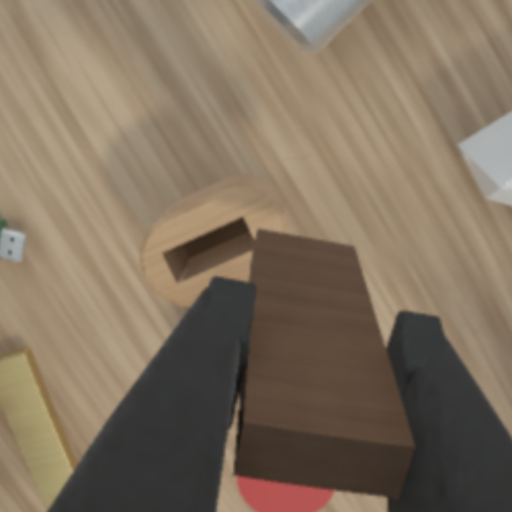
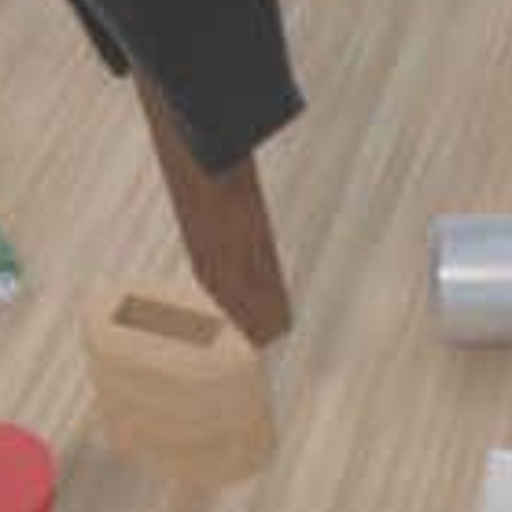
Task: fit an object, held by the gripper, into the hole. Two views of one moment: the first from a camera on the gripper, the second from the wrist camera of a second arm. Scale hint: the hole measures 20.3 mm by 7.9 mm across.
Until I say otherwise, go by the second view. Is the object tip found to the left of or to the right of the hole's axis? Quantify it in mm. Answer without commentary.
right, 13.4 mm
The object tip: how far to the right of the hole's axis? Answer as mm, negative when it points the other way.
+13.4
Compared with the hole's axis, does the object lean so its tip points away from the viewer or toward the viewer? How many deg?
away, 4°
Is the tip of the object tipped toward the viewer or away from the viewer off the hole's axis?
away
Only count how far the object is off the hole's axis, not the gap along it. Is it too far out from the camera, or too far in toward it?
Too far in toward the camera, 15.2 mm.
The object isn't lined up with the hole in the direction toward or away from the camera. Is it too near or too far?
Too near
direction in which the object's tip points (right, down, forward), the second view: [0.17, 0.50, 0.85]
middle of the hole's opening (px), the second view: (167, 320)
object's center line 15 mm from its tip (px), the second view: (226, 239)
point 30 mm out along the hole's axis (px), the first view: (196, 282)
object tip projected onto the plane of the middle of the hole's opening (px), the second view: (251, 370)
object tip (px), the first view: (302, 254)
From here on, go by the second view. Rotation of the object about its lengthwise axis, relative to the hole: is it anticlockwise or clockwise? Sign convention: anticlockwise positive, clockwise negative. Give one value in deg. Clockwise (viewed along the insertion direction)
-35
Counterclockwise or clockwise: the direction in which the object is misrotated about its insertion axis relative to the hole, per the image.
clockwise
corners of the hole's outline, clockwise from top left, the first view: (161, 252), (243, 216), (258, 247), (176, 284)
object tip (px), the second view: (244, 303)
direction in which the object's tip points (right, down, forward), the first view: [-0.01, -0.31, 0.95]
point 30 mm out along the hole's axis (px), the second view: (145, 185)
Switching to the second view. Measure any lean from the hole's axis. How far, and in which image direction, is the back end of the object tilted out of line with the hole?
6° to the left
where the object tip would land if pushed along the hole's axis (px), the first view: (299, 240)
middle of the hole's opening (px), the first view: (209, 250)
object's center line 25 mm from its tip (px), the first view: (307, 302)
